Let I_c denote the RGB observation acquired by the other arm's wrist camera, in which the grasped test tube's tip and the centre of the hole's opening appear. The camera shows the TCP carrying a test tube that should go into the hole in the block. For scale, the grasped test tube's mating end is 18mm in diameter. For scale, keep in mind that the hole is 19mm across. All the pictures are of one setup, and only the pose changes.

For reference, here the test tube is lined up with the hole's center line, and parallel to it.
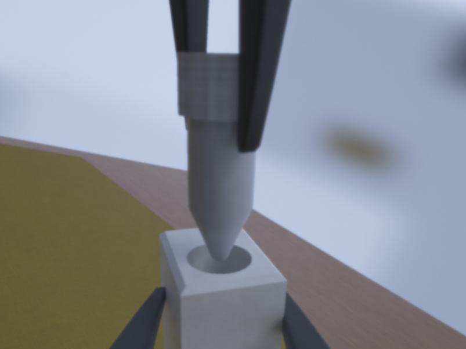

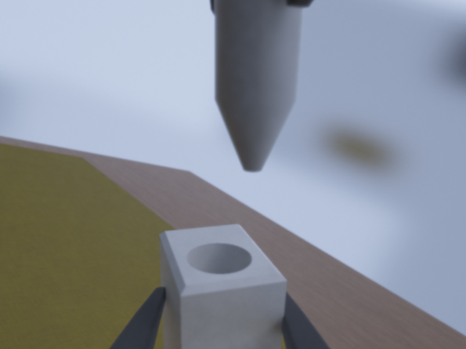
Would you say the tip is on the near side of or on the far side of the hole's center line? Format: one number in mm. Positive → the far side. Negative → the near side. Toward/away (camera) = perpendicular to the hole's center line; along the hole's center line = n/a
-10
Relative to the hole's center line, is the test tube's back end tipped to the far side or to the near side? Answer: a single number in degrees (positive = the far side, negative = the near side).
-2.0
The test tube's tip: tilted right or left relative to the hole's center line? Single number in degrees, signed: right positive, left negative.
0.8
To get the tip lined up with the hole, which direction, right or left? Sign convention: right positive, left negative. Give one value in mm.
-8

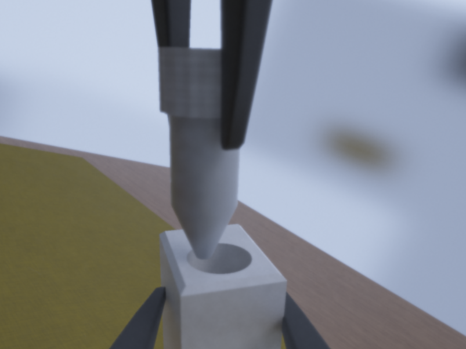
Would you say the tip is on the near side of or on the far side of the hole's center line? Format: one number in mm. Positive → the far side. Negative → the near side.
-1
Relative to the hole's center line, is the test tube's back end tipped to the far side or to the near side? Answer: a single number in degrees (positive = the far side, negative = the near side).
-0.8
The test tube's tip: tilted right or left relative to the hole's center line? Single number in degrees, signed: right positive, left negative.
-0.4
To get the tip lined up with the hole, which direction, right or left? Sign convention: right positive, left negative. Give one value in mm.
5

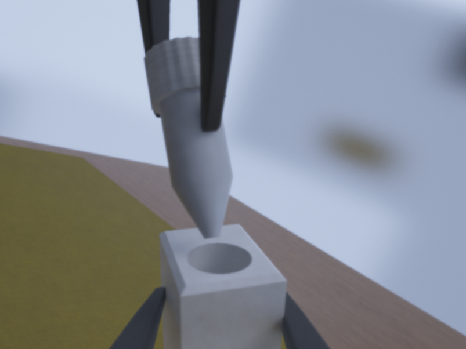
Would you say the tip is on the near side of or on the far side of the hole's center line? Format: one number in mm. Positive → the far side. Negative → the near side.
1
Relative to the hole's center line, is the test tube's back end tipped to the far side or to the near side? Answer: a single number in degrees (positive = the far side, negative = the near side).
26.8
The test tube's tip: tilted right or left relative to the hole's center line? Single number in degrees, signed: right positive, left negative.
10.8
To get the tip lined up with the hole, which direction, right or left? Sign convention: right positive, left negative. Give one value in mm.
2

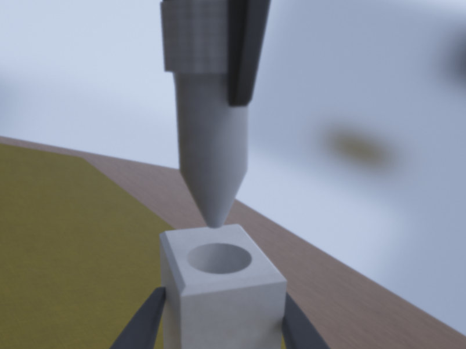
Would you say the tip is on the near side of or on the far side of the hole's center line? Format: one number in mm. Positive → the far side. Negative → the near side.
-1
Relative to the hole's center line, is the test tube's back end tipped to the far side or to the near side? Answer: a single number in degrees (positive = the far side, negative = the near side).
-1.2
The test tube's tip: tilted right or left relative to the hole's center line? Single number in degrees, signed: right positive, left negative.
1.9
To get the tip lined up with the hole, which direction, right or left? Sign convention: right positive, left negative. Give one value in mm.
1

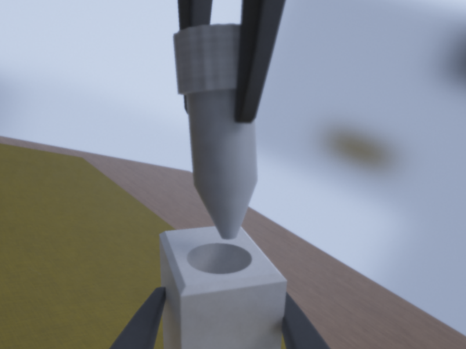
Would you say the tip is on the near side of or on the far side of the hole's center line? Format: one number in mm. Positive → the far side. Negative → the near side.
2
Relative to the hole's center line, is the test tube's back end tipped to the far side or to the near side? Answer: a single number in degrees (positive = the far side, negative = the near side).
7.3
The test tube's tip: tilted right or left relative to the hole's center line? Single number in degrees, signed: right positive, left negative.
4.9
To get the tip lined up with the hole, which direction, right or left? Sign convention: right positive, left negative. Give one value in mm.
-3

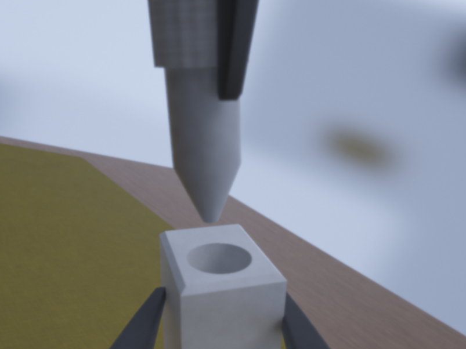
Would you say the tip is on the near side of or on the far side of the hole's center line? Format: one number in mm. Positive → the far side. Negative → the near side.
-1
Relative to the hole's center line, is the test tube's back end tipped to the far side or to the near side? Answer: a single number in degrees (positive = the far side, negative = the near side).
-2.2
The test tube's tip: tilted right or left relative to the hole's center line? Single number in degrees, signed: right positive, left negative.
3.4
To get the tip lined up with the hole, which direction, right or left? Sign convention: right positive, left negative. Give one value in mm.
3

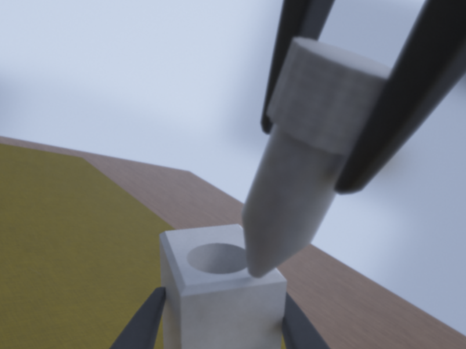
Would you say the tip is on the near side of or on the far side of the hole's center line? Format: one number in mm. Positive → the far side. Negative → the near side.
-12
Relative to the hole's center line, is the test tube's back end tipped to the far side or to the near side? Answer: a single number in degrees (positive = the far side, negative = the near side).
-11.4
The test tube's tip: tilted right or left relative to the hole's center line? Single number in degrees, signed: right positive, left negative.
-15.4
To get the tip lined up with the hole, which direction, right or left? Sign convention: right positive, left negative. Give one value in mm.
-10
